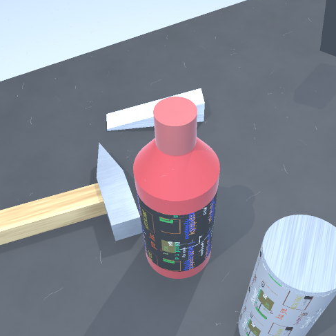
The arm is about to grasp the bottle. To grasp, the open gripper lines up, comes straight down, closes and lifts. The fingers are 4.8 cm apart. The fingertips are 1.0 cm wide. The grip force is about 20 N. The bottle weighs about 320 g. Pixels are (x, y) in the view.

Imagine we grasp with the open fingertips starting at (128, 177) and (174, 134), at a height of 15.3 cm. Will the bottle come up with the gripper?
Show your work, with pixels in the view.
Way in: a finger hits the bottle at (167, 105).
Answer: No.
